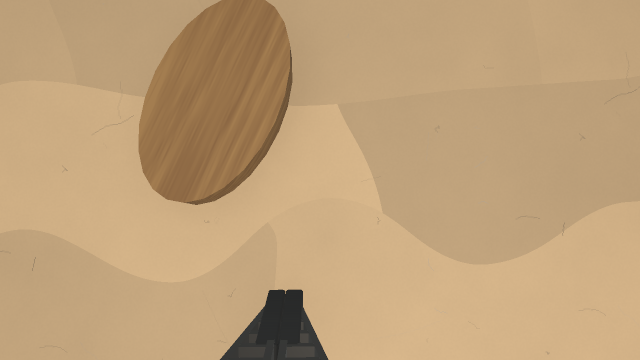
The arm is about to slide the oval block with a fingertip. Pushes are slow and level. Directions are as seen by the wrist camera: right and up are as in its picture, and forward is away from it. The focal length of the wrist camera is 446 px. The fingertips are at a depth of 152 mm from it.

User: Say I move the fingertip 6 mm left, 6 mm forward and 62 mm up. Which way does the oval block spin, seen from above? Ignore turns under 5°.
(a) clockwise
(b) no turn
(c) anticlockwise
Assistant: c

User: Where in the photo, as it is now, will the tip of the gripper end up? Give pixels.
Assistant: [271, 122]
